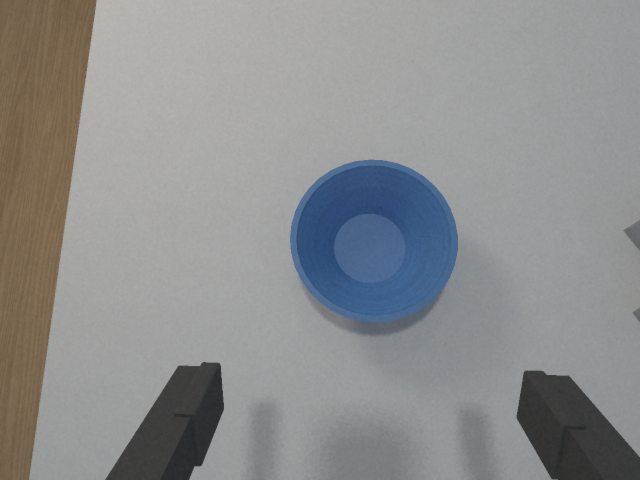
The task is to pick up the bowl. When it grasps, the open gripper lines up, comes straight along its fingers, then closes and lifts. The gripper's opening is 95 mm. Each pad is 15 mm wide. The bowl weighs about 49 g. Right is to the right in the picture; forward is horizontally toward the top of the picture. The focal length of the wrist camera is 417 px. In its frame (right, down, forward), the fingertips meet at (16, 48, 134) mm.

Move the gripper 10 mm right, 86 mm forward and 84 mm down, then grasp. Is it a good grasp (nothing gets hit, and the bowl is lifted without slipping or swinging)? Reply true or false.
true

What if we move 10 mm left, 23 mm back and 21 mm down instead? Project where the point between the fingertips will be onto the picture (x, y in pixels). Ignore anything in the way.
(336, 449)

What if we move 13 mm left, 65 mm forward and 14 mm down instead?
(328, 209)
